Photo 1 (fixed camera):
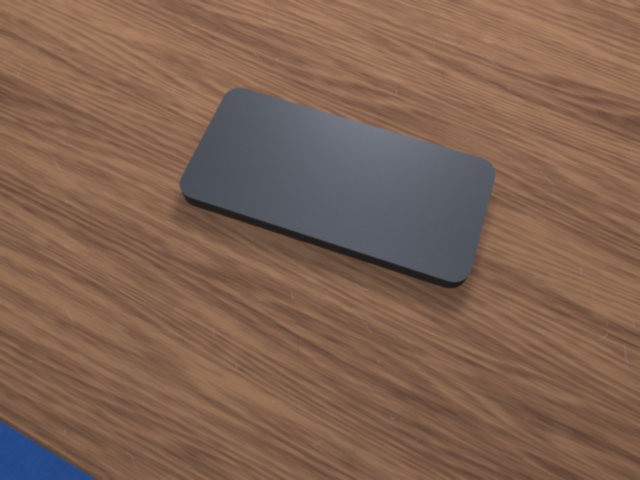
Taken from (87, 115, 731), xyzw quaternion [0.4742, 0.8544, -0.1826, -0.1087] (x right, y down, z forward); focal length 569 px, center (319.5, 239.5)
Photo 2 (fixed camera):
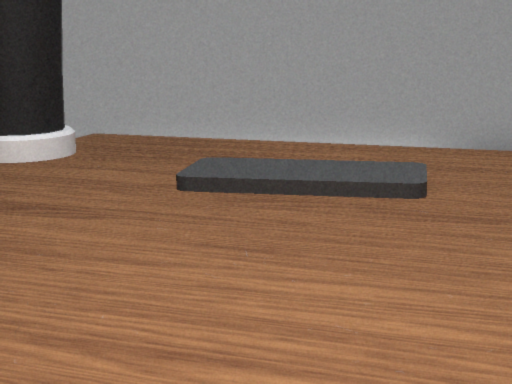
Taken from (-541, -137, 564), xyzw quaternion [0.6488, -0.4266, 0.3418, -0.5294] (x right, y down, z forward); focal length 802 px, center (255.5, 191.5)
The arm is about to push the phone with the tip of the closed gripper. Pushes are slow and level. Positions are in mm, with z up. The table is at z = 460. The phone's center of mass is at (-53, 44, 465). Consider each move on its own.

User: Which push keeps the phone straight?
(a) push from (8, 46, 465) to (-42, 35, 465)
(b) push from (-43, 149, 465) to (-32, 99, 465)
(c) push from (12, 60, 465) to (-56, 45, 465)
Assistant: (c)

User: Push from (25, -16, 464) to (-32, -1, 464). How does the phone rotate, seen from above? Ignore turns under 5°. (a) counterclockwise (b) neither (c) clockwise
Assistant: c

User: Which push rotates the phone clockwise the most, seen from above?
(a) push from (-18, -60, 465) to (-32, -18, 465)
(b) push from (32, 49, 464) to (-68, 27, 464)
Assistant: (b)

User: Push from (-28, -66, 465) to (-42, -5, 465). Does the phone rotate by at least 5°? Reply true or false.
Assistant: false

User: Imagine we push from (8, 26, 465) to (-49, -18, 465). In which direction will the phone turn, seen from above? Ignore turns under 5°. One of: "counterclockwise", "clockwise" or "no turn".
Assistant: clockwise

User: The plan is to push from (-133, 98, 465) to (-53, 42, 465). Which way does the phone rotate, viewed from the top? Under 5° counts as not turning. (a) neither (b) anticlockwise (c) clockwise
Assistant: c
